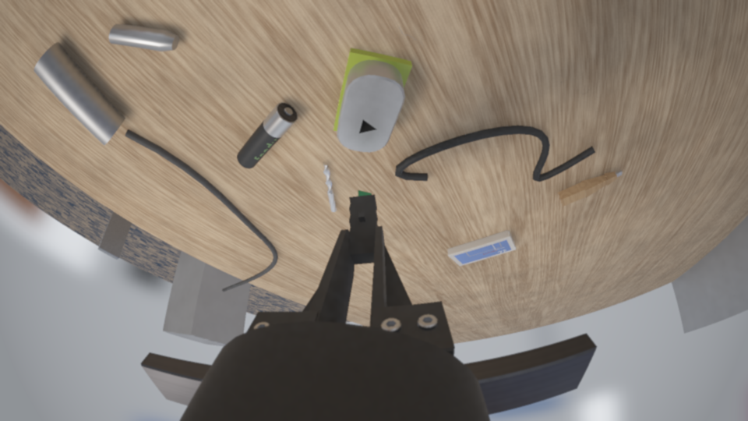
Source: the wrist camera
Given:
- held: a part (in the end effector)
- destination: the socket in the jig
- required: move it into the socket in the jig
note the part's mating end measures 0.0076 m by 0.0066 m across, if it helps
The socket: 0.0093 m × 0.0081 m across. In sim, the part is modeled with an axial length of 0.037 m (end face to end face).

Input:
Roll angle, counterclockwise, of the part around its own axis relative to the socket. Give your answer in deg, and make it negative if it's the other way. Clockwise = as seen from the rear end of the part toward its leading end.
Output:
+20

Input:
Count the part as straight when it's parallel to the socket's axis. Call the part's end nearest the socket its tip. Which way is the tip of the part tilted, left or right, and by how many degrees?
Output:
Left, 2 degrees

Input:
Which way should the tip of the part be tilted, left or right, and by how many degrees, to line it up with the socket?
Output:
Right, 2 degrees

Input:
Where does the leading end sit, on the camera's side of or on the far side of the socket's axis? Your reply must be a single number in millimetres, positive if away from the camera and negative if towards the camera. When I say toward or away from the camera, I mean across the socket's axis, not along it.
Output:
+29

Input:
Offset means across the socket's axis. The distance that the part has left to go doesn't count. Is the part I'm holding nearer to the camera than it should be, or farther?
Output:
It's farther than it should be.

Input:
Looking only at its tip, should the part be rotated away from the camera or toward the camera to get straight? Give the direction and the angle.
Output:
Toward the camera, 3°

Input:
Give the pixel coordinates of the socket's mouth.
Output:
[366, 127]

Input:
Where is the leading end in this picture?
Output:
[363, 193]

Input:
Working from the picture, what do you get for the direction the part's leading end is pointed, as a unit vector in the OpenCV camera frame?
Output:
[-0.05, -0.81, 0.59]

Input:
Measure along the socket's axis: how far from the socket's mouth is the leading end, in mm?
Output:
19 mm

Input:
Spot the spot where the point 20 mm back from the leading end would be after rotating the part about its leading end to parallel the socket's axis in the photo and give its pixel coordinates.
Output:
[362, 227]
